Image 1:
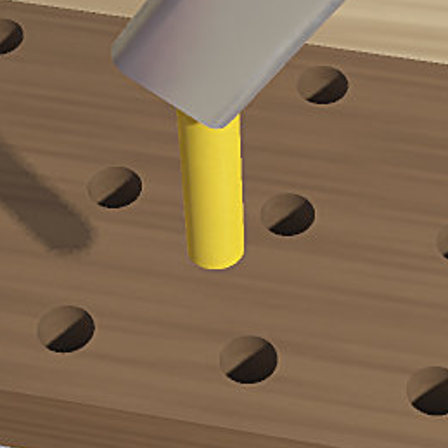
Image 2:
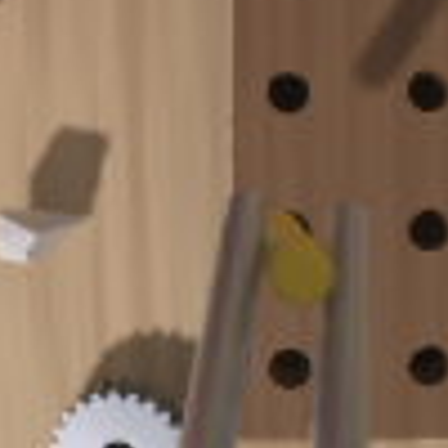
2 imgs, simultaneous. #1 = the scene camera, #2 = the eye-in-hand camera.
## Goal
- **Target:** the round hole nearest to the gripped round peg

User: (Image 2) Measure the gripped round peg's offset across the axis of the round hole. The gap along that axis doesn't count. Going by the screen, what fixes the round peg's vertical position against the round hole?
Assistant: Bring it lower
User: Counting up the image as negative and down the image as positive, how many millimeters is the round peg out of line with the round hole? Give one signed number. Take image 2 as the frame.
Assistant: -2.9 mm
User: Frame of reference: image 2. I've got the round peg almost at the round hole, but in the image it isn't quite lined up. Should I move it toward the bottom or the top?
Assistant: bottom
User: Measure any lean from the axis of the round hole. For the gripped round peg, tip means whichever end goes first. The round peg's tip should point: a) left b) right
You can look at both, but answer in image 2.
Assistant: b
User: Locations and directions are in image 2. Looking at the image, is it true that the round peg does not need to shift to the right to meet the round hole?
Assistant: No
